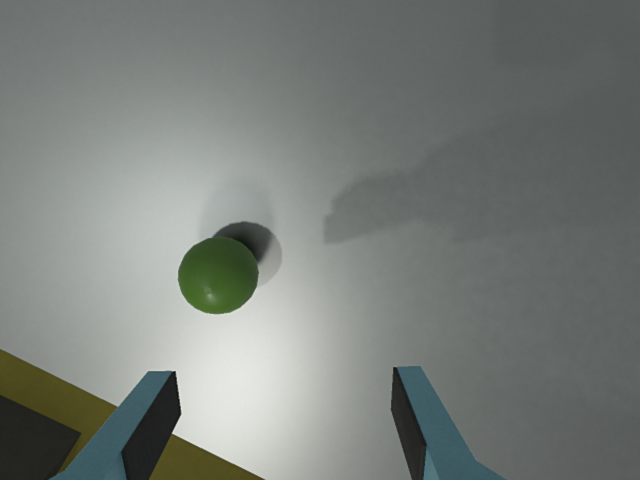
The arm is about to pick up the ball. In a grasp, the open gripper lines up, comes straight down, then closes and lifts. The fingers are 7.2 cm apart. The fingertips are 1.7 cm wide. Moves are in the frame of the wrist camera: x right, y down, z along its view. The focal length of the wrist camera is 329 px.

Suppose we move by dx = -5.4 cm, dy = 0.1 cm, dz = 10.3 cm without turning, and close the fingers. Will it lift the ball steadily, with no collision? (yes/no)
no

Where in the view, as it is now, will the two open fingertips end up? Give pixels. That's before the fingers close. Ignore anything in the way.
(163, 320) and (274, 318)

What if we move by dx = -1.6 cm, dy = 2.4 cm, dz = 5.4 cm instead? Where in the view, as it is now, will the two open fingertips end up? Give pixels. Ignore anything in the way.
(194, 389) and (337, 387)

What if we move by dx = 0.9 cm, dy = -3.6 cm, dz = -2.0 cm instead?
(181, 296) and (440, 292)
